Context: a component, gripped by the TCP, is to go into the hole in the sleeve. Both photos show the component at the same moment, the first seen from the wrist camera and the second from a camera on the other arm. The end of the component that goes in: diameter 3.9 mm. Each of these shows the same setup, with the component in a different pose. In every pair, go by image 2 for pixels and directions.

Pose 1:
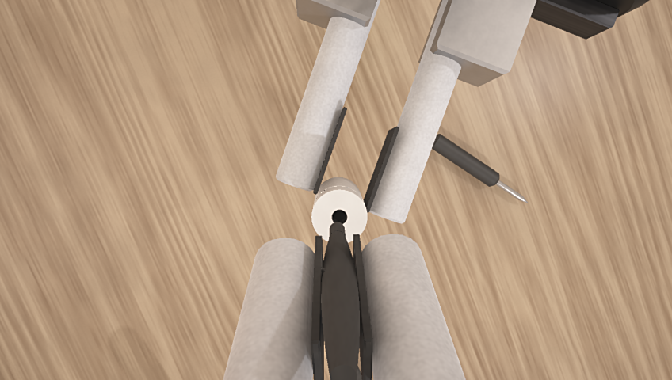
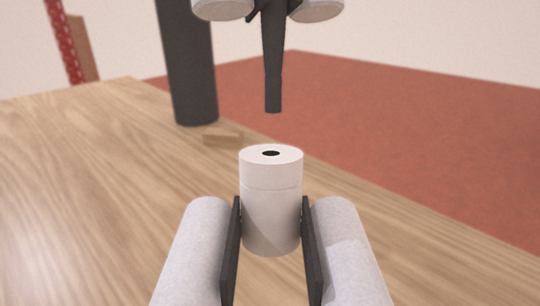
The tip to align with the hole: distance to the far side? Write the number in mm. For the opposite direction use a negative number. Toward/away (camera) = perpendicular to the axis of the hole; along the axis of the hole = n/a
-1
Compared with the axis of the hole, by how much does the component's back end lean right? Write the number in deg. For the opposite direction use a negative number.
0
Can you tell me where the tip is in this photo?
(273, 112)
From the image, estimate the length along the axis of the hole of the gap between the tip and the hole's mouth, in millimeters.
10

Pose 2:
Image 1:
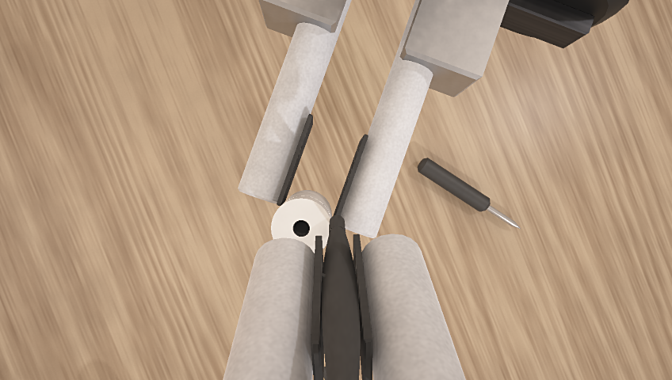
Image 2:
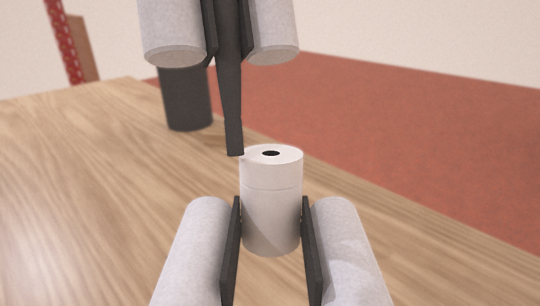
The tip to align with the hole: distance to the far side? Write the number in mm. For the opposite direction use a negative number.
4
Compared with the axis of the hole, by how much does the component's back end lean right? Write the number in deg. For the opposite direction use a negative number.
-3
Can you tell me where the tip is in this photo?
(235, 155)
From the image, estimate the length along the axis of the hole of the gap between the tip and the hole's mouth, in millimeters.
1

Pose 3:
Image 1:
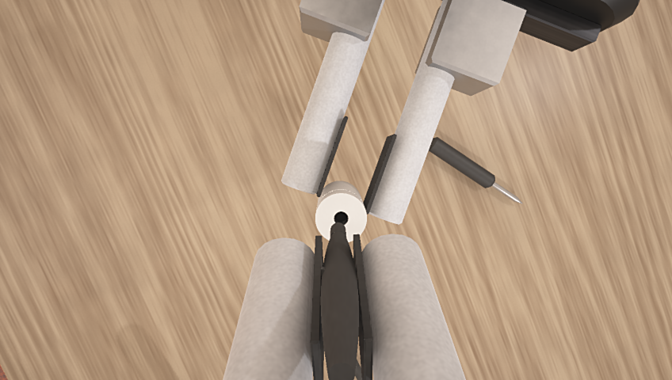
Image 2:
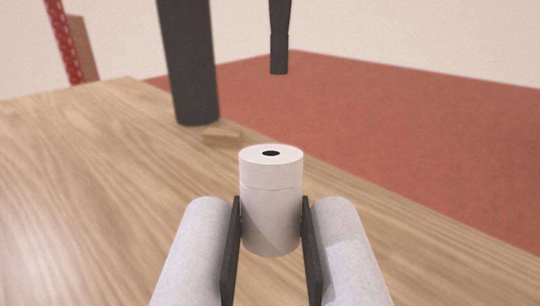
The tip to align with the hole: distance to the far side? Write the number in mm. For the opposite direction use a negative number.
1
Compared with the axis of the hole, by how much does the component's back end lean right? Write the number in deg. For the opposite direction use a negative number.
1
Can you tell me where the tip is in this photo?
(278, 74)
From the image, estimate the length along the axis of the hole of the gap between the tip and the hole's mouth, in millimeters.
18

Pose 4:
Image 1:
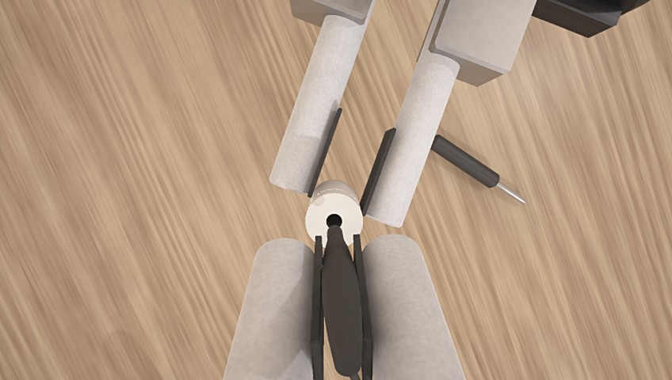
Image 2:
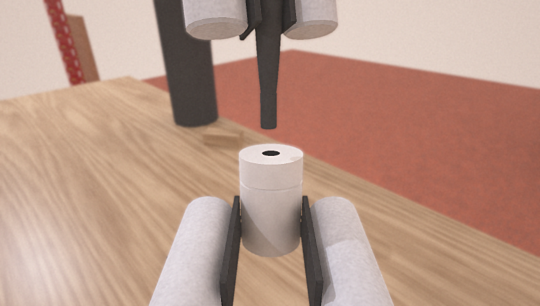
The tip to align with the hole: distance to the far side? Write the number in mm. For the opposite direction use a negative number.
-1
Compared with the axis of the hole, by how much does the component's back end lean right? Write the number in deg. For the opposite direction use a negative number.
0
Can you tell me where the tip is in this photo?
(268, 127)
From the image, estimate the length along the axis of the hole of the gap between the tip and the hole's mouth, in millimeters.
6

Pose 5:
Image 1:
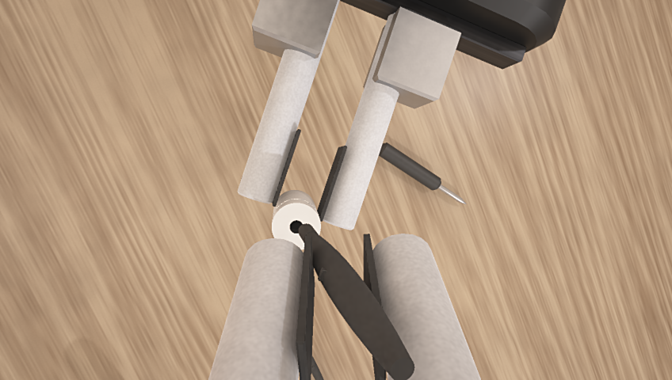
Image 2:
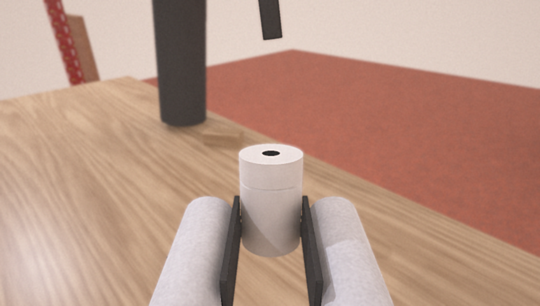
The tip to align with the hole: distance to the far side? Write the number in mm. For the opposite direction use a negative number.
6
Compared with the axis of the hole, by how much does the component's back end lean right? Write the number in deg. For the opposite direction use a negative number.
-7
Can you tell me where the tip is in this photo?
(272, 39)
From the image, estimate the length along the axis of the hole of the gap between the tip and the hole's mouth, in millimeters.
25

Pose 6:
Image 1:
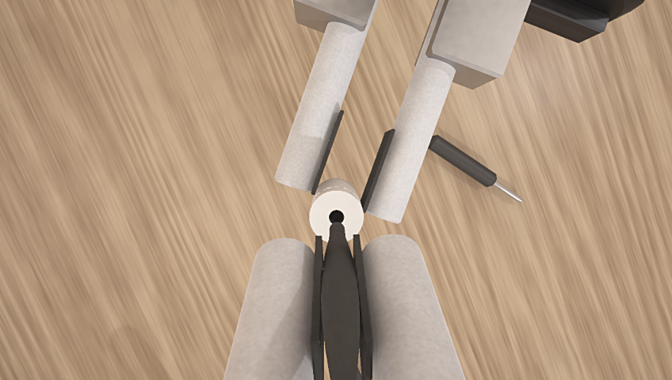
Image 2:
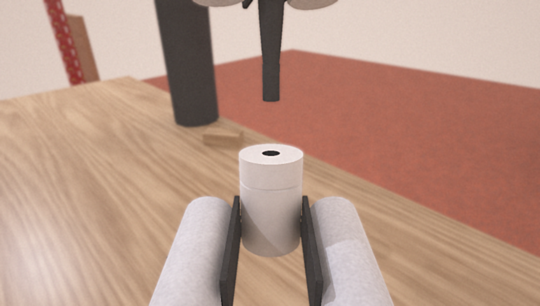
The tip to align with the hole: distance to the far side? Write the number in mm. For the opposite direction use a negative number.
0
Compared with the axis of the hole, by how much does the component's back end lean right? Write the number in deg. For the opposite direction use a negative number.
0
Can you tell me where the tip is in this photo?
(271, 100)
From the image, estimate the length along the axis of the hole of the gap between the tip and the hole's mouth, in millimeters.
12
